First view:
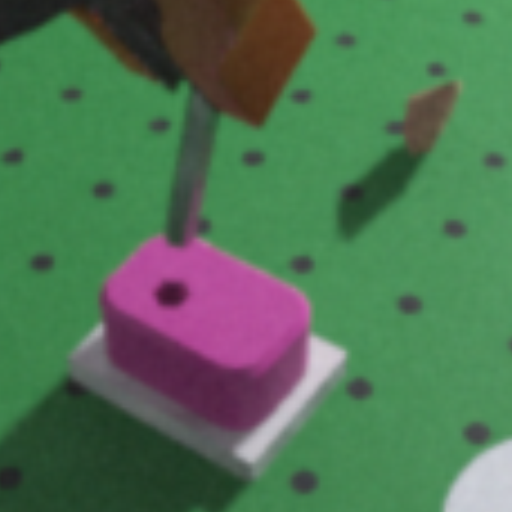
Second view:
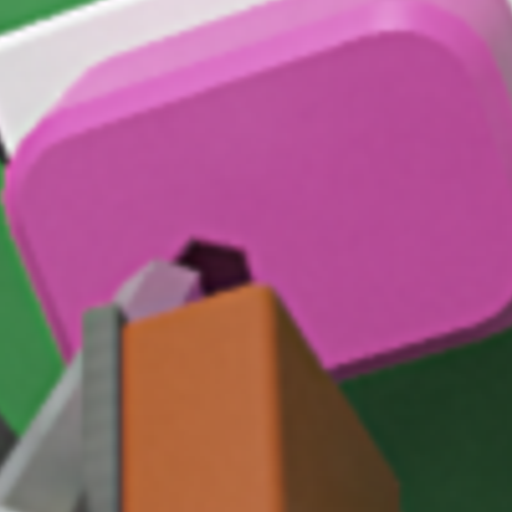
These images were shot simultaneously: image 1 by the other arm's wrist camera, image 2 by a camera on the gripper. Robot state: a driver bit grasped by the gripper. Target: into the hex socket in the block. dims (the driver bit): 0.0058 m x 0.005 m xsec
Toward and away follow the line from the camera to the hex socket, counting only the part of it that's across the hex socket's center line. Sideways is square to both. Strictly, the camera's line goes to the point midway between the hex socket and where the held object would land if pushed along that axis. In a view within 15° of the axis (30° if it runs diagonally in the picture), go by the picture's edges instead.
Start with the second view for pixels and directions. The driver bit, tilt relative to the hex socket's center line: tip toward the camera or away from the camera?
Away
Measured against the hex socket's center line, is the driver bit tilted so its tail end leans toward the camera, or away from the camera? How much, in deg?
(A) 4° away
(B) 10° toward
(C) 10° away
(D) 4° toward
B
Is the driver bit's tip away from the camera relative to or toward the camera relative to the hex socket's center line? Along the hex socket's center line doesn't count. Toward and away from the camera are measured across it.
Toward
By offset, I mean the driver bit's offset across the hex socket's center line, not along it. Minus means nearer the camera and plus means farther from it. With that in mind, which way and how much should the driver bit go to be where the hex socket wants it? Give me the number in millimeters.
+2.0 mm
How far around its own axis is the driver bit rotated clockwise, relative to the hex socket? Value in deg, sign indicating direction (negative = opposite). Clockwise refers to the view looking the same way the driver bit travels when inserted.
10
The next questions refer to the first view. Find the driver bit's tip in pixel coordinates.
(178, 239)
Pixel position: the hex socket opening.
(170, 293)
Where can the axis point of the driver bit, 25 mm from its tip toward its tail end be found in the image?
(198, 131)
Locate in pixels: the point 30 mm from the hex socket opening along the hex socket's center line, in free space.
(161, 169)
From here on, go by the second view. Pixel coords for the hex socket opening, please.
(211, 287)
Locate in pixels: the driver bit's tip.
(164, 300)
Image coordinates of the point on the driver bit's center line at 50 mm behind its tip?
(56, 491)
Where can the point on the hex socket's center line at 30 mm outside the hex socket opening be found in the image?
(118, 448)
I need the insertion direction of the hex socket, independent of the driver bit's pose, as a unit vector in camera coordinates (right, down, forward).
[0.22, -0.41, 0.89]
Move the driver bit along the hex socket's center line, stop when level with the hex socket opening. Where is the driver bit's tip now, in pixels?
(197, 246)
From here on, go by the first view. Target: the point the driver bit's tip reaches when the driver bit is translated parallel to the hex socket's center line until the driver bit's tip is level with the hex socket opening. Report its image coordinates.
(181, 283)
